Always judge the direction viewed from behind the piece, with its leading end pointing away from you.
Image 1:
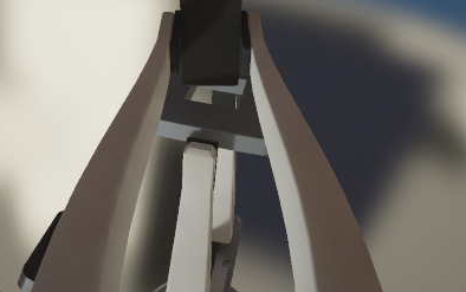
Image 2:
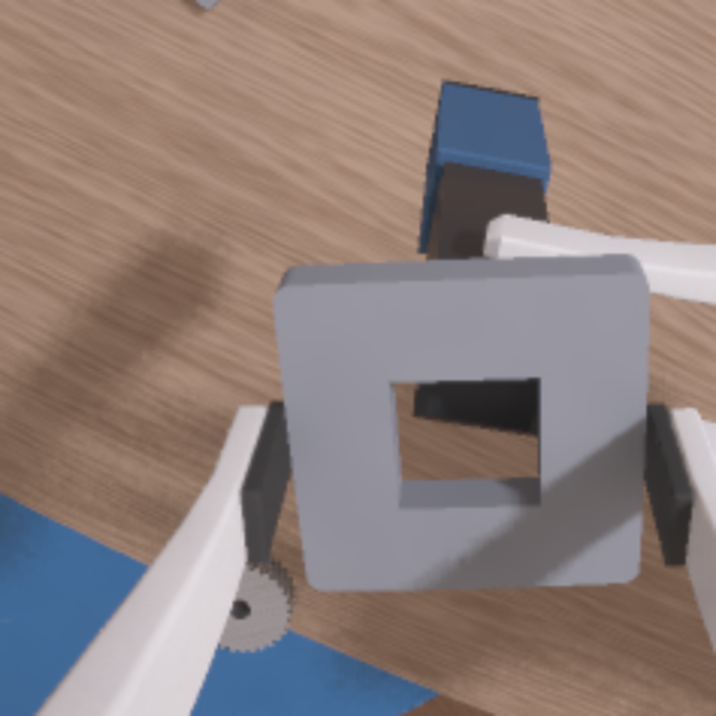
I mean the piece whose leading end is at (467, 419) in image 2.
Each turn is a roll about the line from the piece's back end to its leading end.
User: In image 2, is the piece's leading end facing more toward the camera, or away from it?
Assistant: away
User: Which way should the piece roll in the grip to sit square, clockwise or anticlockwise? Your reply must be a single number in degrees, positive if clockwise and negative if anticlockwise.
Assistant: +2
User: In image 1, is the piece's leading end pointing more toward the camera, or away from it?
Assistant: toward
